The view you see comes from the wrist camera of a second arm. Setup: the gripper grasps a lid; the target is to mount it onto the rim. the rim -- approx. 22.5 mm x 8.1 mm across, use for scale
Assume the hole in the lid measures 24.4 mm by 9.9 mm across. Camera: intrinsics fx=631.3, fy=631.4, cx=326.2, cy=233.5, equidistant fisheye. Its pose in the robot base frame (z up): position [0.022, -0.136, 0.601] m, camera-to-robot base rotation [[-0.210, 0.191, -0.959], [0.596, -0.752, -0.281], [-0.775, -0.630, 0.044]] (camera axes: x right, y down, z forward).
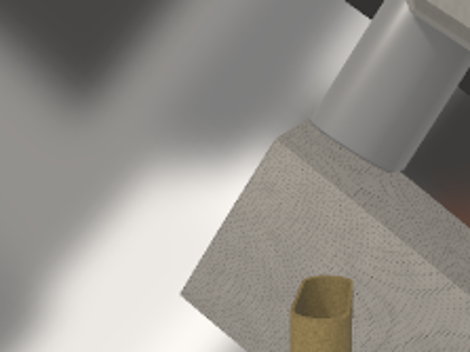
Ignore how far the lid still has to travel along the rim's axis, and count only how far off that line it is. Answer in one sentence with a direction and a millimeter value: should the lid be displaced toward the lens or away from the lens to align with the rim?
It should be displaced 1.8 mm toward the lens.

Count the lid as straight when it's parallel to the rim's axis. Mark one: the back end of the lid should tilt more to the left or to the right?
left

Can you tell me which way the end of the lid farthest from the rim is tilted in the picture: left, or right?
Right

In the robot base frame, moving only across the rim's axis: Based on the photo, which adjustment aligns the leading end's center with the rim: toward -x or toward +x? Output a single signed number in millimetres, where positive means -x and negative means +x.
-2.7

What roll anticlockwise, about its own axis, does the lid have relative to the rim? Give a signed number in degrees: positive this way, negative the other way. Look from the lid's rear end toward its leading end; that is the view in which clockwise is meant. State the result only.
-9

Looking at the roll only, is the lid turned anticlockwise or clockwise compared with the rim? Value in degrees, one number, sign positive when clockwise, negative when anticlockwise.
9

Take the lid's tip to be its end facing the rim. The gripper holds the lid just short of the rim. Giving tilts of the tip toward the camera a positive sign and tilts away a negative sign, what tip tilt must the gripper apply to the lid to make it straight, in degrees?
+3°

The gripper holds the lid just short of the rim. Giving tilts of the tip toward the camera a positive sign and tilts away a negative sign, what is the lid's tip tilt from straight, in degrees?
-3°

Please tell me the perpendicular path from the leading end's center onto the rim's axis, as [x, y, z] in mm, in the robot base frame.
[2.7, -2.6, 3.5]

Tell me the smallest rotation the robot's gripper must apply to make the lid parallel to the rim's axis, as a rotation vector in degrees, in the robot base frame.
[31, 2, -3]
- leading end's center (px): (360, 147)
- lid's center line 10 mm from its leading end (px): (397, 88)
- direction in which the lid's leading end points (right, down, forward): [-0.52, 0.82, 0.22]
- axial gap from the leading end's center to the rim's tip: 21.3 mm
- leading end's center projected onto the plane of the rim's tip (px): (356, 292)
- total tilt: 31°
